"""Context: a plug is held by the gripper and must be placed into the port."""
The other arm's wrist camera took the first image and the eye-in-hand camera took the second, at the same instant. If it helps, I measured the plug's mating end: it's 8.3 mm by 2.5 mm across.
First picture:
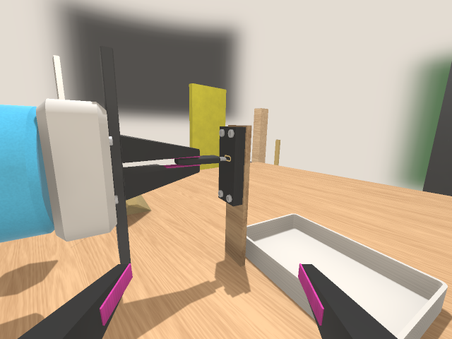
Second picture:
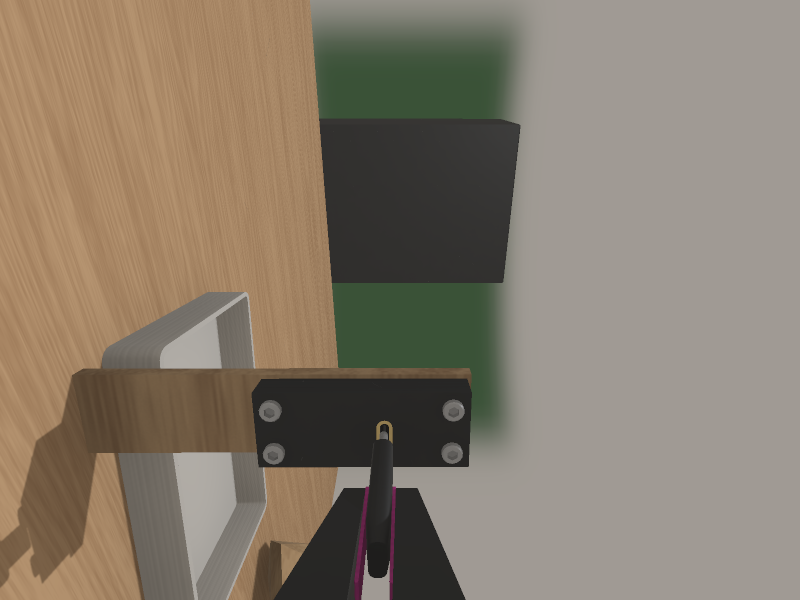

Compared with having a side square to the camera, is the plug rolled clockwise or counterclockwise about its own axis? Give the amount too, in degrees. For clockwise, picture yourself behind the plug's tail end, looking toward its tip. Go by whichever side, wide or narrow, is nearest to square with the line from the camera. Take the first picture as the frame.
Unclear from this view: probably between 30° clockwise and 16° counterclockwise. A closer look or another angle would help.
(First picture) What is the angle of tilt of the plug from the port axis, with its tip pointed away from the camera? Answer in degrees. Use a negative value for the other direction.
0
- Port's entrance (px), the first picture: (227, 158)
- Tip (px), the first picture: (224, 158)
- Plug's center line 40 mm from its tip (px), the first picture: (177, 161)
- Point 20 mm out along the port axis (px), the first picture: (206, 159)
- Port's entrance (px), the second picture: (384, 436)
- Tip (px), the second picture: (383, 443)
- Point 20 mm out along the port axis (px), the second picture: (381, 479)
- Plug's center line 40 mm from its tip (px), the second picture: (377, 556)
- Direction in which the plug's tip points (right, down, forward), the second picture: [-0.01, -0.25, 0.97]
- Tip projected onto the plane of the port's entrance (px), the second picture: (384, 436)
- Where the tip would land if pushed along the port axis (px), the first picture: (227, 158)
